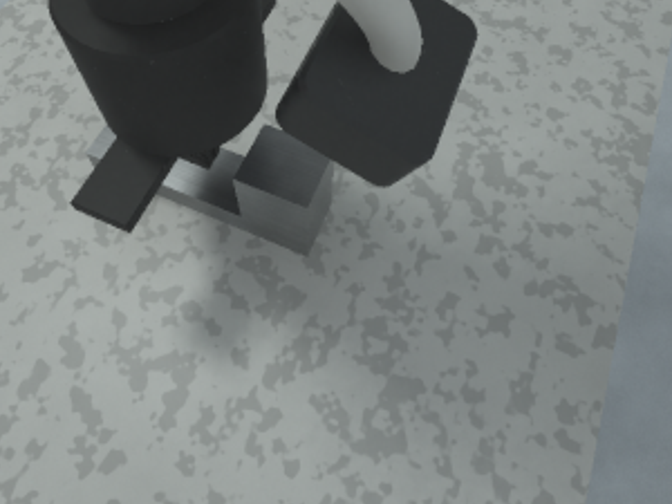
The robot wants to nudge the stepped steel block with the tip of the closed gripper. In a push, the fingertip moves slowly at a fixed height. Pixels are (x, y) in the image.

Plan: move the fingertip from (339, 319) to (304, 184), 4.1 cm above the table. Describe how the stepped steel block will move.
It slides, and turns counterclockwise by about 10° (seen from above).
